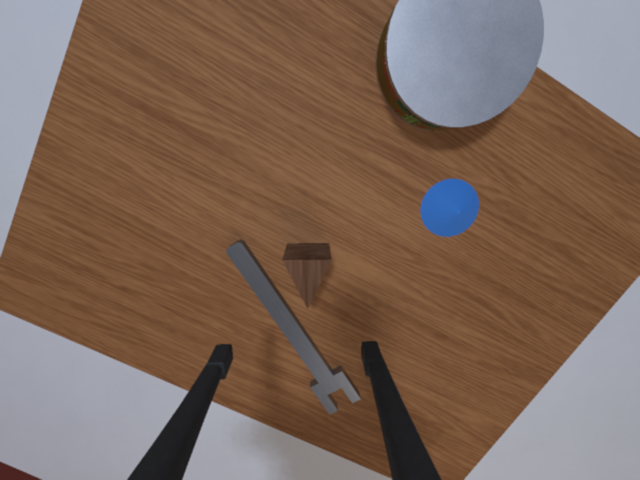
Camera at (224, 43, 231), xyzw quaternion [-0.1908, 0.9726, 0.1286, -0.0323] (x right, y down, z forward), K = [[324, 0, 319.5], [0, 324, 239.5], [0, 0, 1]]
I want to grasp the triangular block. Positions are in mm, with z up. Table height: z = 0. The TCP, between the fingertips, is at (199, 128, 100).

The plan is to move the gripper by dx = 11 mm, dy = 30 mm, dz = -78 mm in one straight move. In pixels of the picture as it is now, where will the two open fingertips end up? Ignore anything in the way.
(231, 316) and (315, 314)

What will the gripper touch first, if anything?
Nothing

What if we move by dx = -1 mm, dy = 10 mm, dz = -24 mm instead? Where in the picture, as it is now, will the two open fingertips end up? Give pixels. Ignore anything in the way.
(239, 341) and (348, 339)

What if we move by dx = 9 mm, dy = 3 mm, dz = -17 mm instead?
(222, 331) and (337, 328)

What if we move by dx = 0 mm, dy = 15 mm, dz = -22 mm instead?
(234, 350) and (344, 347)

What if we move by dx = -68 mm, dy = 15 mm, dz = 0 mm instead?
(354, 420) and (473, 418)

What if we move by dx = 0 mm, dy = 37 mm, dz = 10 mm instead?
(201, 430) and (330, 427)

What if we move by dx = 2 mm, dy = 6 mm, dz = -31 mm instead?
(239, 325) and (345, 323)
